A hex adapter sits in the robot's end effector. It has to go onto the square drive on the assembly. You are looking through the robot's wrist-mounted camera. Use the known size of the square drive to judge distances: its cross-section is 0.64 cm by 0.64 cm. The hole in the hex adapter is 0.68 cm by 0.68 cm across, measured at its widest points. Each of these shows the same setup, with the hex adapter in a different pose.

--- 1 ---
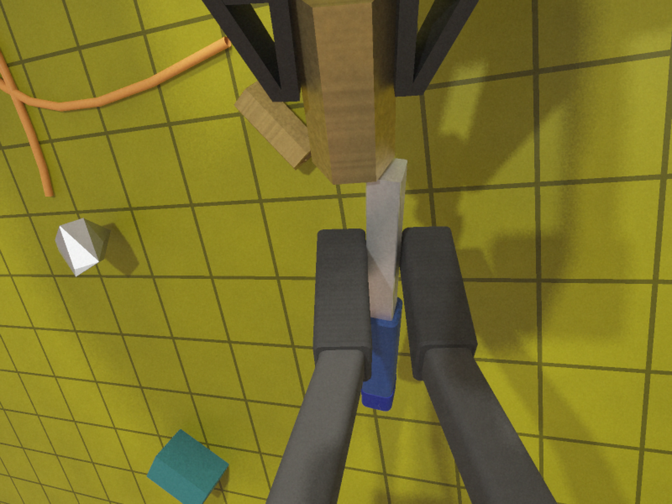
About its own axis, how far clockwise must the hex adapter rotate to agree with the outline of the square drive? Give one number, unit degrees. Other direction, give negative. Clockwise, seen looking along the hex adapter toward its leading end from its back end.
+16
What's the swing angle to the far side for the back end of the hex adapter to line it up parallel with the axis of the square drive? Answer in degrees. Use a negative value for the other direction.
+1

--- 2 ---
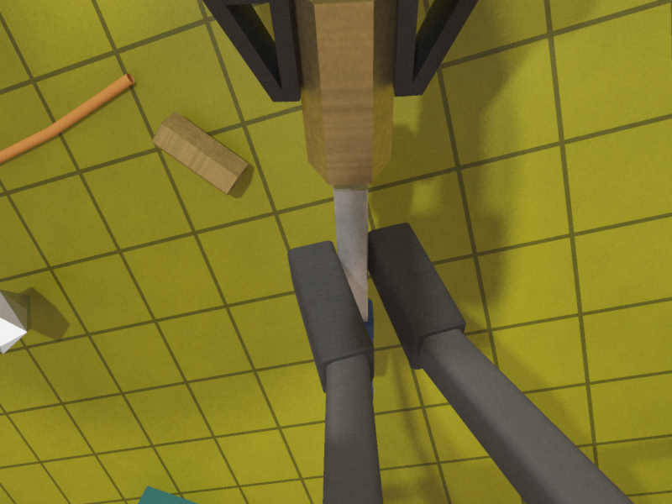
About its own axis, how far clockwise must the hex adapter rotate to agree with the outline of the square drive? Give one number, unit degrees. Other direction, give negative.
0
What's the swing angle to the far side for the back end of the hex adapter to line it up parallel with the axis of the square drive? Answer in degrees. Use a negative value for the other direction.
0
